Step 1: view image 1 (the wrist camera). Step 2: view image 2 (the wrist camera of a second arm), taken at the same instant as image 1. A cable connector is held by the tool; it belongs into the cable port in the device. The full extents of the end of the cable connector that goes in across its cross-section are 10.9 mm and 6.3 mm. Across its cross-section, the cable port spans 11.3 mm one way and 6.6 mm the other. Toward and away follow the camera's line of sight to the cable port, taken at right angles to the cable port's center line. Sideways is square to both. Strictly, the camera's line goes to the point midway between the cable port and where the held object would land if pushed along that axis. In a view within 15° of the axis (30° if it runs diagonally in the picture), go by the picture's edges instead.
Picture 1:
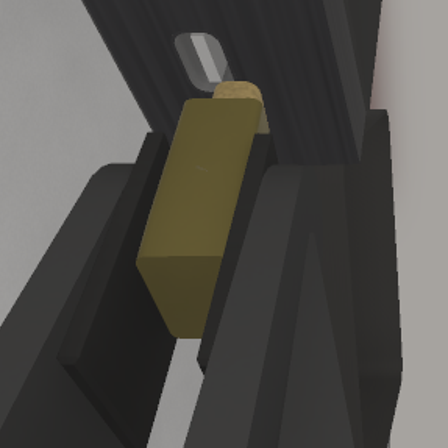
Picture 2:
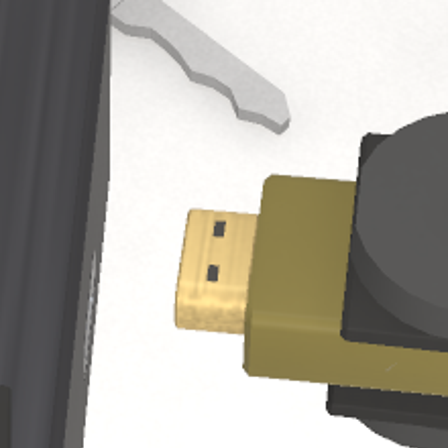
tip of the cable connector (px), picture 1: (242, 110)
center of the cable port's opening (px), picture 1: (205, 63)
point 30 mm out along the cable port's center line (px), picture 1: (149, 229)
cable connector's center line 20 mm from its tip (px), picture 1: (217, 219)
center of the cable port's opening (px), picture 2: (89, 314)
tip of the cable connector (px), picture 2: (181, 268)
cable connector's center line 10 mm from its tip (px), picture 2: (292, 278)
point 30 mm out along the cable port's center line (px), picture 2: (411, 337)
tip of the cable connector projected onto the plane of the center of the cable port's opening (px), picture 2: (90, 261)
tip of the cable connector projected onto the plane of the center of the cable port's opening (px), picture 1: (253, 70)

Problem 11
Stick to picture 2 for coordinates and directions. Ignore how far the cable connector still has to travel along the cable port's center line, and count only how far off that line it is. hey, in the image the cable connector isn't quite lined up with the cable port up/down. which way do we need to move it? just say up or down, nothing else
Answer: down

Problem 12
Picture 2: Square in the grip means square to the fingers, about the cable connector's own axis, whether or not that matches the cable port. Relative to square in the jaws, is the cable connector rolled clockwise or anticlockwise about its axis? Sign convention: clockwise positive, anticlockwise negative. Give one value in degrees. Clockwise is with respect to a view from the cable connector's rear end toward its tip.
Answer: 0

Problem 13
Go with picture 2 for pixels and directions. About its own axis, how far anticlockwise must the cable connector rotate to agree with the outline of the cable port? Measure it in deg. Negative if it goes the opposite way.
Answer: +4

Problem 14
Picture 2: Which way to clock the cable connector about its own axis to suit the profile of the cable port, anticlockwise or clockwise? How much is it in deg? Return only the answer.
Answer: anticlockwise, 4°

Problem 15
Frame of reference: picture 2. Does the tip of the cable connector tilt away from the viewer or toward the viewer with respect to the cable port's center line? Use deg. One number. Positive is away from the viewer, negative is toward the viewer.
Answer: +4

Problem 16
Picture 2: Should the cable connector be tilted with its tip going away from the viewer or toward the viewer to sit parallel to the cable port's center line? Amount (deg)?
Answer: toward, 4°

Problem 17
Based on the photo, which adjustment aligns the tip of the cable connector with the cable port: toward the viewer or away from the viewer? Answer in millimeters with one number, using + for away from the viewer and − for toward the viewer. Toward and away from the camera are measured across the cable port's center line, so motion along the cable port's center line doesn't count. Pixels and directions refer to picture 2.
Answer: +5.0

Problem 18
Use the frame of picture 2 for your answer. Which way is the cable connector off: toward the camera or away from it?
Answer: Toward the camera, 5.0 mm.

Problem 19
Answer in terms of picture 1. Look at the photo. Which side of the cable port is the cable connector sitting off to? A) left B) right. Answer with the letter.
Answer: B

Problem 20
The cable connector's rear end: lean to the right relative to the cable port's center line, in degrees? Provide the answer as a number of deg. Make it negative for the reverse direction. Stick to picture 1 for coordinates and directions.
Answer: +1
